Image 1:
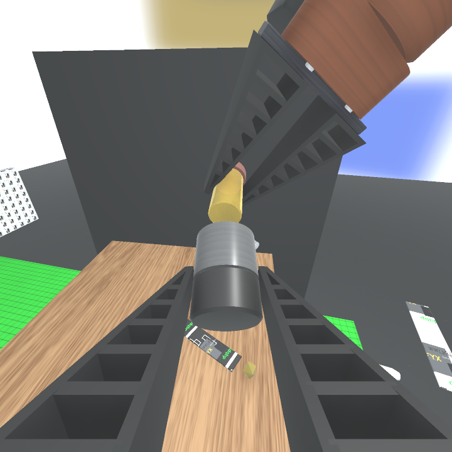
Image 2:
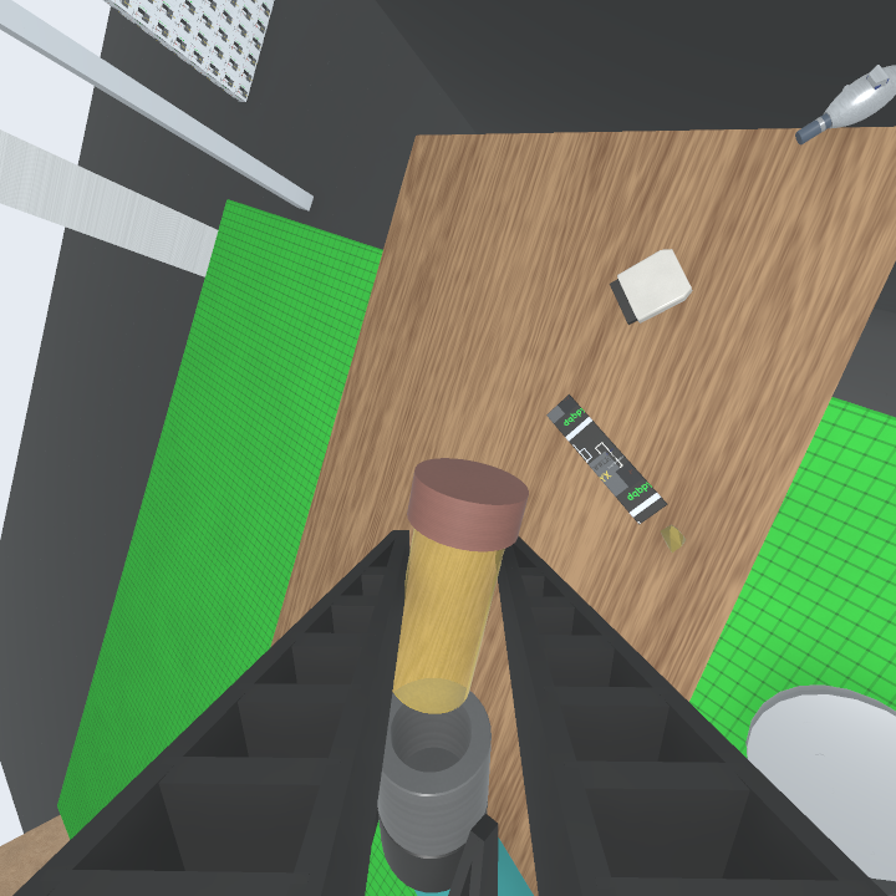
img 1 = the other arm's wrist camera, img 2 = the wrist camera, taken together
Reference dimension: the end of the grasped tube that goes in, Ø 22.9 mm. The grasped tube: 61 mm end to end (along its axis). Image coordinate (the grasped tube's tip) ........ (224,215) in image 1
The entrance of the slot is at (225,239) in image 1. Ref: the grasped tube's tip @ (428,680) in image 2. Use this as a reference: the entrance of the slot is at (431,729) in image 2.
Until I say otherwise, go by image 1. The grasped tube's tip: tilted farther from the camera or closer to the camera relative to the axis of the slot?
Closer

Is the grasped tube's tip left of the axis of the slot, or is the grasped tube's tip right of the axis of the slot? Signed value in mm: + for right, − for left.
0

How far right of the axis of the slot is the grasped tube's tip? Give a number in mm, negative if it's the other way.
0

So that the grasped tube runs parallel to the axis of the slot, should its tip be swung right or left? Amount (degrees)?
Right, 5 deg

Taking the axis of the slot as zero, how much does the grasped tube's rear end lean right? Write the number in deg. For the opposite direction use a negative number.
5

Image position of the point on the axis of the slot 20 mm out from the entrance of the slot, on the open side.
(225,215)

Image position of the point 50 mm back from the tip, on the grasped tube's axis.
(229,180)

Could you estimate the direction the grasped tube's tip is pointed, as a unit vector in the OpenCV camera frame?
[-0.08, 0.64, -0.77]

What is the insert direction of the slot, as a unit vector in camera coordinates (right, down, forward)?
[0.01, 0.77, -0.63]

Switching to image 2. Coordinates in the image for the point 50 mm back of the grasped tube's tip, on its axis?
(463,519)

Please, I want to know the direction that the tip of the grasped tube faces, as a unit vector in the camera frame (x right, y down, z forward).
[-0.18, 0.94, 0.29]

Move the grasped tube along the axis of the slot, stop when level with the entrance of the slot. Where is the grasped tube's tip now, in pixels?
(430,728)

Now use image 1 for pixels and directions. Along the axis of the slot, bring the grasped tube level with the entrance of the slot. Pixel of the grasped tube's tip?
(224,239)

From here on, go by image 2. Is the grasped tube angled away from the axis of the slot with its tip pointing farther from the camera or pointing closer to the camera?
Closer

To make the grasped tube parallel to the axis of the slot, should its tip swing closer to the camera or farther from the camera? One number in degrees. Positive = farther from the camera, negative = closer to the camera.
5
